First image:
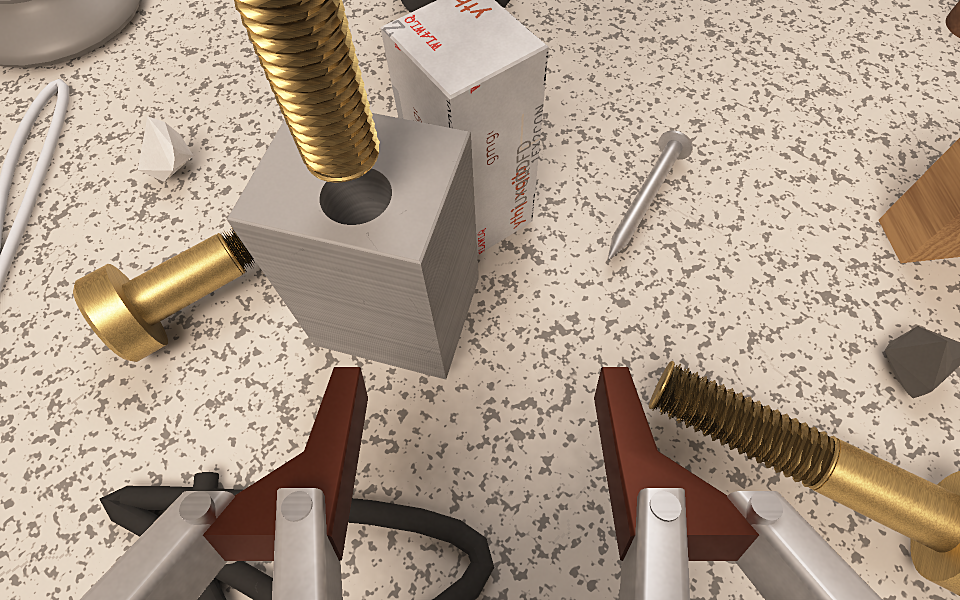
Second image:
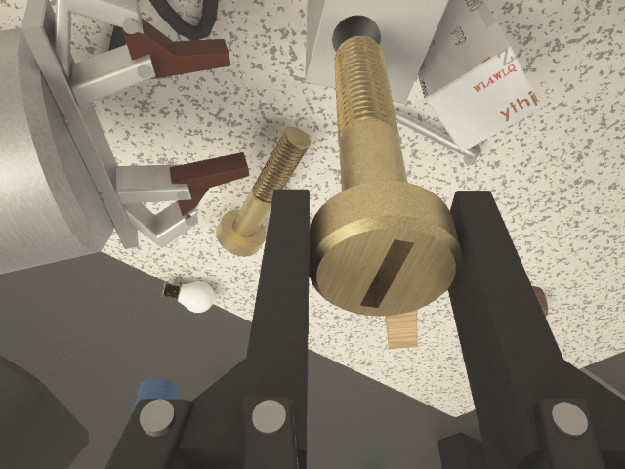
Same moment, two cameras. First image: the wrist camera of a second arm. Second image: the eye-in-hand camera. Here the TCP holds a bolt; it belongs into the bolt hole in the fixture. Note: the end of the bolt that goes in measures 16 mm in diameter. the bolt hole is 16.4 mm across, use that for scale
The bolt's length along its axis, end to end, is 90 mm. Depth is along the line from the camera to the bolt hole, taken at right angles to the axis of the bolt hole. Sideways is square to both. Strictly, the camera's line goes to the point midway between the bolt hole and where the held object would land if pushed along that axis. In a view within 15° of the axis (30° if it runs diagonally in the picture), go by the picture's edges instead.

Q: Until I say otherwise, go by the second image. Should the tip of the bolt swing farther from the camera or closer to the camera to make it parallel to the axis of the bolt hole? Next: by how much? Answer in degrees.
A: 0°
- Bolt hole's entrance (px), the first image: (355, 195)
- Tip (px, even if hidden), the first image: (342, 154)
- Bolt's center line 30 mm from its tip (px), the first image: (298, 26)
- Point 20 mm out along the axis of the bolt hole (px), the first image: (334, 131)
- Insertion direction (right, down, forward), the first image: [0.02, 0.46, 0.89]
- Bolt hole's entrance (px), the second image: (356, 39)
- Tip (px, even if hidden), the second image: (358, 58)
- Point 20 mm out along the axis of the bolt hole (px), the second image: (359, 68)
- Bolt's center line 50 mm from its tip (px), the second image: (370, 154)
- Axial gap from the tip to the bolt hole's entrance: 0.0135 m
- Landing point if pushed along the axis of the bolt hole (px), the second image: (356, 39)
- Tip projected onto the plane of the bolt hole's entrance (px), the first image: (356, 195)
